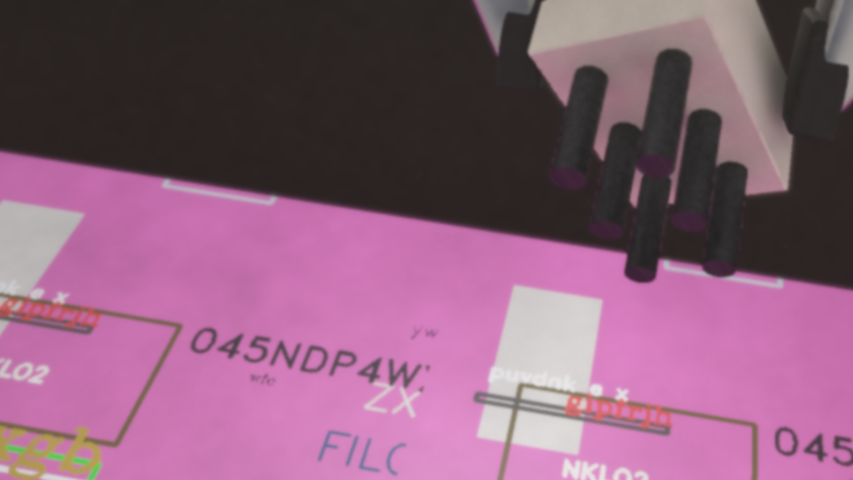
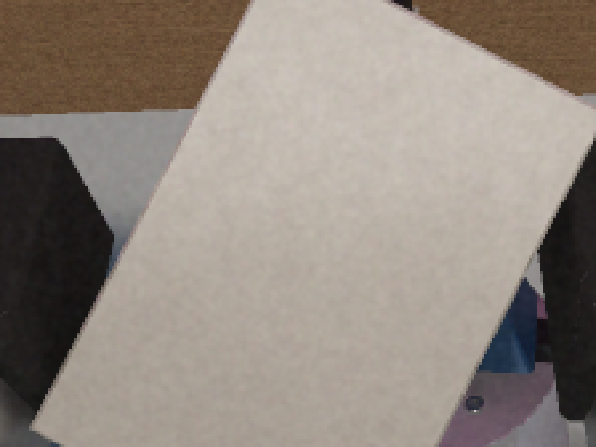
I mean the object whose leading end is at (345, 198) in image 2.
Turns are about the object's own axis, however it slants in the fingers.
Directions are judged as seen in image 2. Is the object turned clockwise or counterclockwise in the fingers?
clockwise
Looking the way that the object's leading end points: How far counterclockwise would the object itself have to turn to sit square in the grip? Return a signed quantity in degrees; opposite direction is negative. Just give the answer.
+28
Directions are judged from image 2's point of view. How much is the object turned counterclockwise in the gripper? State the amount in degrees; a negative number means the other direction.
-28
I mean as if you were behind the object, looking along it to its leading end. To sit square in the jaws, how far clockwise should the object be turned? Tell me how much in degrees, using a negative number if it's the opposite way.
-28
